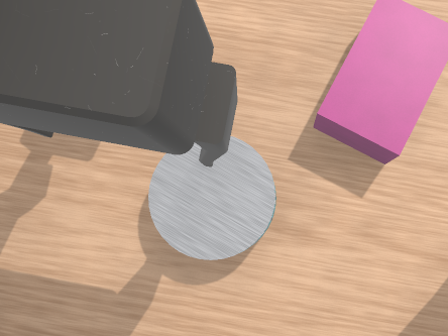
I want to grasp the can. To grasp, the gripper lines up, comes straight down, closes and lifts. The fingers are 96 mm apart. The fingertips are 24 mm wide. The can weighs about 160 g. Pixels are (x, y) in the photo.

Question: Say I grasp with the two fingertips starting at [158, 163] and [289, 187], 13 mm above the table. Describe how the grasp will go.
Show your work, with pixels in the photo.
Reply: Way in: clear.
The fingers overlap it by 22 mm from their tips.
Width at the pads: 83 mm
Once gripped, the pads press on it about 5° from head-on.
Weight: about 160 g
Center of mass: [215, 197], 16 mm horizontally from the middle of where it's gripped
The pads can hold that.
Answer: It's held firmly, and lifts cleanly.
